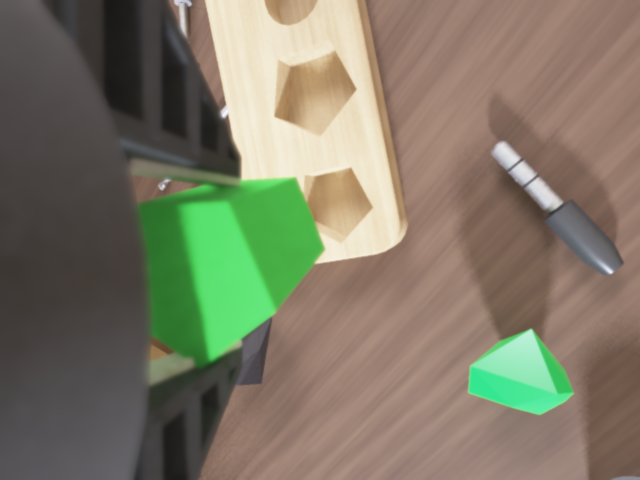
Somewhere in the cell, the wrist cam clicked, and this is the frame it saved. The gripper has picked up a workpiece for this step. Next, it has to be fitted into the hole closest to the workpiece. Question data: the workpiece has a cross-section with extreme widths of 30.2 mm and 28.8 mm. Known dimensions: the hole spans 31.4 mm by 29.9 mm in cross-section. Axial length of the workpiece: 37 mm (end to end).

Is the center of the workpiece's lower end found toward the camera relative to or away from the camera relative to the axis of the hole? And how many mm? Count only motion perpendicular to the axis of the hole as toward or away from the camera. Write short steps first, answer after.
Leading end at (264, 231), hole at (333, 202)
Gap along the axis ≈ 66.5 mm
Pushed straight in, it lands at (353, 214)
Its miss has a component of 18.3 px toward the camera
Scale that way ≈ 2.4 px/mm
Offset = 18.3 / 2.4 = 7.6 mm
Final answer: toward, 7.6 mm
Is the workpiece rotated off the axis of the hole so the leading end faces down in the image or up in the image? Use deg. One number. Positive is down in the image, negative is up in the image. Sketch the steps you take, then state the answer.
Leading end at (264, 231)
30 mm back along its center line: (205, 269)
If it were straight, that would be at (179, 246)
The difference has a component of 25.5 px down in the image
At about 5.54 px/mm, that's 25.5 / 5.54 = 4.6 mm
Its rear end leans asin(4.6 / 30) = 9° that way, so its leading end points up in the image
Final answer: -9
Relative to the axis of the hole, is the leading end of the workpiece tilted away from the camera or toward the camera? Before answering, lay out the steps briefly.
Leading end at (264, 231)
30 mm back along its center line: (205, 269)
If it were straight, that would be at (179, 246)
The difference has a component of 19.6 px toward the camera
At about 4.38 px/mm, that's 19.6 / 4.38 = 4.5 mm
Its rear end leans asin(4.5 / 30) = 9° that way, so its leading end points away from the camera
Final answer: away
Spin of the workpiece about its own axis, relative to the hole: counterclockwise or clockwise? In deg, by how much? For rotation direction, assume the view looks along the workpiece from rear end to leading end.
clockwise, 10°
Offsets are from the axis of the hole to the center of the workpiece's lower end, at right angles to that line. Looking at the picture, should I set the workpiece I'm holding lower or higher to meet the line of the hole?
higher
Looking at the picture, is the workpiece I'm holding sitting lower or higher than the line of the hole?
lower
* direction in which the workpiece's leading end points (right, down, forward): [0.23, -0.24, 0.94]
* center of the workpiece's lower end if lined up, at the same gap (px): (235, 212)
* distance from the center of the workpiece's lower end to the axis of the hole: 9.5 mm
